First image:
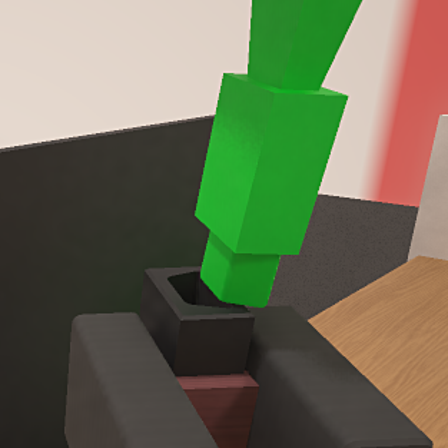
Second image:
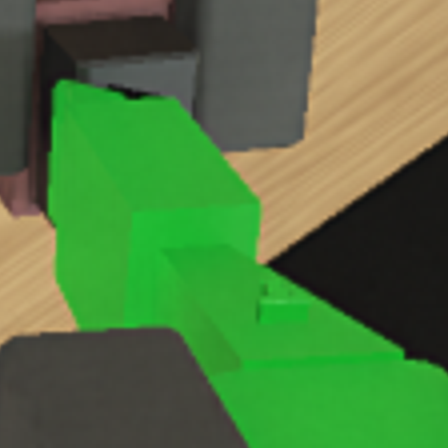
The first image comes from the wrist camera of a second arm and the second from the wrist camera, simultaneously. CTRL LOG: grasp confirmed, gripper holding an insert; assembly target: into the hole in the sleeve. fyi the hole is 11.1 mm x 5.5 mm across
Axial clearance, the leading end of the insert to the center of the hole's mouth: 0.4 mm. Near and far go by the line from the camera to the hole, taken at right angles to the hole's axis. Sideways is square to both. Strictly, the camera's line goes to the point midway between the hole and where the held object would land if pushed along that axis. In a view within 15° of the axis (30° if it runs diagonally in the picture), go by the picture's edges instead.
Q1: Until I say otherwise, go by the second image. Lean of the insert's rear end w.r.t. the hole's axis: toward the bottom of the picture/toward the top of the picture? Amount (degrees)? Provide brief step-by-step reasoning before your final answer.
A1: Tip at (85, 145)
30 mm back along its center line: (208, 342)
If it were straight, that would be at (245, 335)
The difference has a component of 6.4 px toward the bottom of the picture
At about 15.08 px/mm, that's 6.4 / 15.08 = 0.4 mm
Its rear end leans asin(0.4 / 30) = 1° that way, so its tip points toward the top of the picture
Answer: 1 deg down

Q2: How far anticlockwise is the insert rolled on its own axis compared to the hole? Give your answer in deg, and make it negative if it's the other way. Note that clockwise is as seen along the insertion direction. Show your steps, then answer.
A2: Across its tip, its midline runs from (51, 147) to (120, 143)
Matched to the hole, that would run from (51, 148) to (120, 143)
So it's rolled about 1° clockwise
Answer: -1

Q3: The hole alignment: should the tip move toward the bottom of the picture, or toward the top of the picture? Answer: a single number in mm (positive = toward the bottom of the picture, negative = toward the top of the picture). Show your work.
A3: Tip at (85, 145), hole at (133, 152)
Gap along the axis ≈ 0.4 mm
Pushed straight in, it lands at (84, 143)
Its miss has a component of 10.9 px toward the top of the picture
Scale that way ≈ 12.77 px/mm
Offset = 10.9 / 12.77 = 0.9 mm
Answer: 0.9

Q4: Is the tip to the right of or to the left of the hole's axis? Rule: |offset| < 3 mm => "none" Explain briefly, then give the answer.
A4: Tip at (85, 145), hole at (133, 152)
Gap along the axis ≈ 0.4 mm
Pushed straight in, it lands at (84, 143)
Its miss has a component of 51.0 px to the left
Scale that way ≈ 13.26 px/mm
Offset = 51.0 / 13.26 = 3.8 mm
Answer: left

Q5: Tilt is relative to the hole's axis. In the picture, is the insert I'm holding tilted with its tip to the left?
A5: No

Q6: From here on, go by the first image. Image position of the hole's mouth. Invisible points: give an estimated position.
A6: (196, 289)

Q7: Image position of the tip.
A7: (229, 289)

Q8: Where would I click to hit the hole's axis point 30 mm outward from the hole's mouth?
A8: (234, 47)

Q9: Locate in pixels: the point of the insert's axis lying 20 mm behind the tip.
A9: (268, 134)

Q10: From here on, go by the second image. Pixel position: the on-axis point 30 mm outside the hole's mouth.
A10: (302, 342)

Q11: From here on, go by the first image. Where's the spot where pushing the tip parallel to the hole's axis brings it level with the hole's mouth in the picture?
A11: (228, 291)
